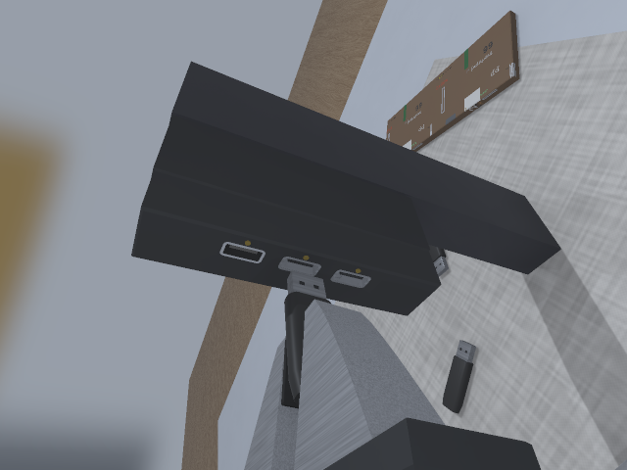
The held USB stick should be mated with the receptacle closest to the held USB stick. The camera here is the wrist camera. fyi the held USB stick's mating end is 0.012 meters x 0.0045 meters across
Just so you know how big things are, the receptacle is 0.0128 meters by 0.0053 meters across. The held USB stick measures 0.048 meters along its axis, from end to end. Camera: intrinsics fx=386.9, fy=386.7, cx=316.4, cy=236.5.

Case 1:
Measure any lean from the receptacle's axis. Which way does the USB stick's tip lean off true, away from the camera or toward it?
Away

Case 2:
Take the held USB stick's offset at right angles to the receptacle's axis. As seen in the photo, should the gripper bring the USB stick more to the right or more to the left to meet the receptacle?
It should bring it more to the left.
